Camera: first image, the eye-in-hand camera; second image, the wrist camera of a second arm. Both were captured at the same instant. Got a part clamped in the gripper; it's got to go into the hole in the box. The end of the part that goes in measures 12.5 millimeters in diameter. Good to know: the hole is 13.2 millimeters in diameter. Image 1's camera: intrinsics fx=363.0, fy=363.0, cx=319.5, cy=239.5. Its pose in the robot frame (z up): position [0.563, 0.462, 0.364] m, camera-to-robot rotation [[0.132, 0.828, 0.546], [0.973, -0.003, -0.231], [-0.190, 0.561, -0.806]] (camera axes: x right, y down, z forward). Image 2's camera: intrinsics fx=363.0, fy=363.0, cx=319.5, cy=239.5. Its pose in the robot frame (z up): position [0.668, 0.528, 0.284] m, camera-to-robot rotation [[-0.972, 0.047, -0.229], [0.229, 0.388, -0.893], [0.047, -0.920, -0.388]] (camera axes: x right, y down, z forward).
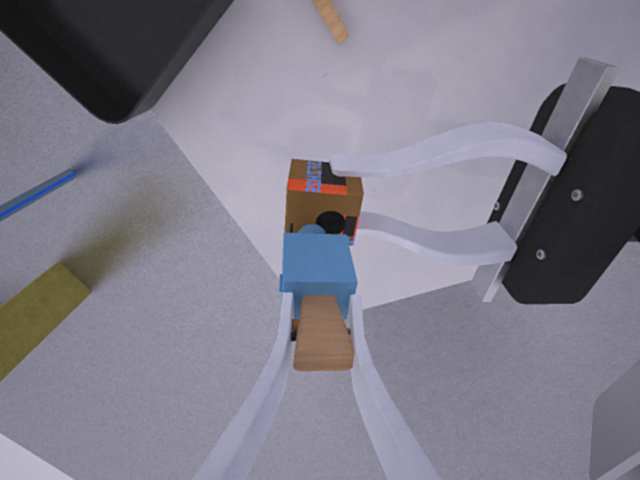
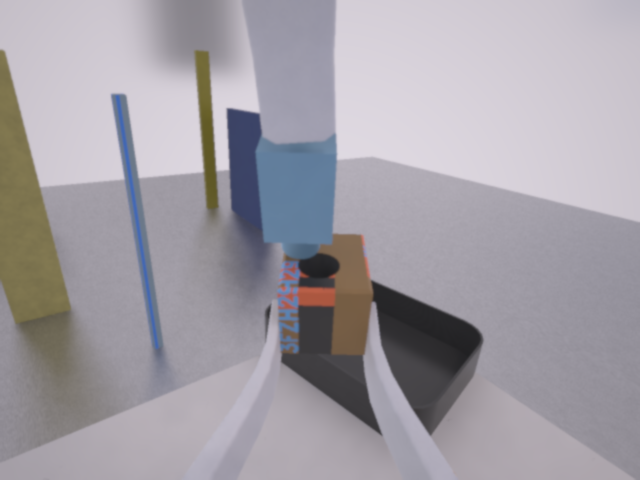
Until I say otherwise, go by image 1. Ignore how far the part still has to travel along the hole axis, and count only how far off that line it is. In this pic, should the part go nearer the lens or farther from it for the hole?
Nearer

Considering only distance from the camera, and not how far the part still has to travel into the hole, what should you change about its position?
Move it closer to the camera

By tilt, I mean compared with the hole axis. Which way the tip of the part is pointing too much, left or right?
It points too much to the left.

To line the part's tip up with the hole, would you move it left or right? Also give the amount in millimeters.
right, 8.2 mm

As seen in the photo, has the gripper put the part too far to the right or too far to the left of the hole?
It has put it too far to the left.
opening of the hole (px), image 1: (330, 223)
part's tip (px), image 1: (311, 235)
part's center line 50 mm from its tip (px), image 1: (321, 326)
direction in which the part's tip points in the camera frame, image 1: [-0.08, -0.61, 0.79]
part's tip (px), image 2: (300, 247)
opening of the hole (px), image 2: (319, 265)
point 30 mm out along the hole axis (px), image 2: (321, 175)
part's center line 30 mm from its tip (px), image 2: (299, 163)
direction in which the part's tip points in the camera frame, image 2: [-0.02, 0.78, 0.62]
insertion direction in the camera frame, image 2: [-0.02, 0.84, 0.55]
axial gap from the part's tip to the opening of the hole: 1.4 mm
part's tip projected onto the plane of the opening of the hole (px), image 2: (300, 250)
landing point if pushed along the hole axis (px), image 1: (311, 233)

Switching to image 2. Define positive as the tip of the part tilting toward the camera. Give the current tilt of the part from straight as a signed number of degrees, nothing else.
-6

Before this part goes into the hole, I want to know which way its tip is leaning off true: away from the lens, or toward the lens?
Away from the lens
